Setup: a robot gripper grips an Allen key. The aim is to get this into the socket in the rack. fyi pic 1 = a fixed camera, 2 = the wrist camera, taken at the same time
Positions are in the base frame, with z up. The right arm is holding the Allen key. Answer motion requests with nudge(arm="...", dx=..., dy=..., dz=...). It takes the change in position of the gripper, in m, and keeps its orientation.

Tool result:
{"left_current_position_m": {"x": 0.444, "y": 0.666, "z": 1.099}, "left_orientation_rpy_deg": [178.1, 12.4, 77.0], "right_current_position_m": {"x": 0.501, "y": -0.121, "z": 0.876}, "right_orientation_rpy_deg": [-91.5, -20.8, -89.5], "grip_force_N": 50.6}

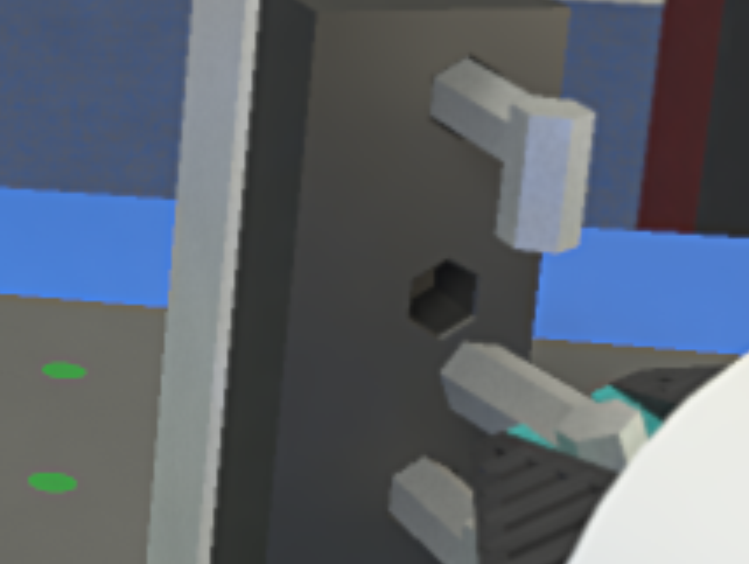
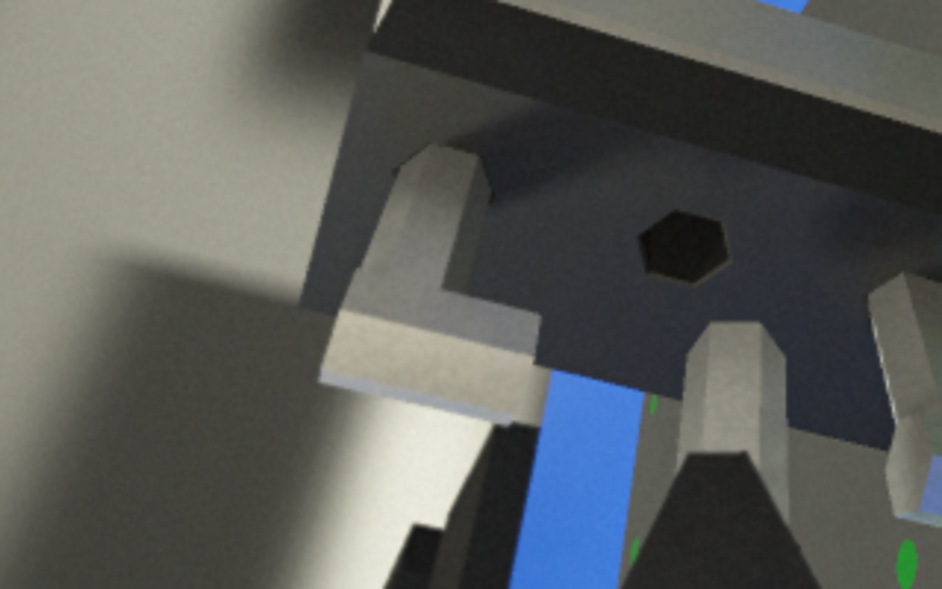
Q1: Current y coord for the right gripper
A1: -0.121 m
